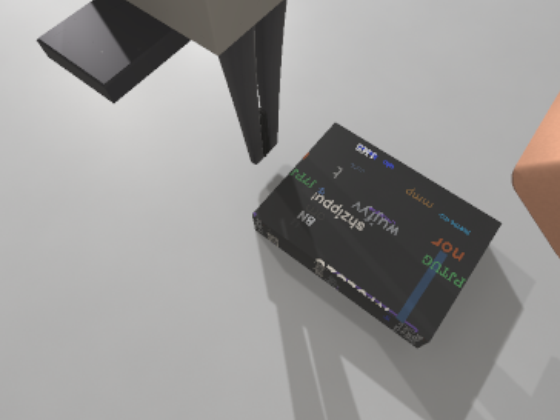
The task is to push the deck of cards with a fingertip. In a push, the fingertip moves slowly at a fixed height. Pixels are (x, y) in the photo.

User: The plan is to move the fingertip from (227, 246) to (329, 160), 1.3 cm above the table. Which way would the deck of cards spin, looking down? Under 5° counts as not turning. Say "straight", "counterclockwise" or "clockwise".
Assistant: clockwise
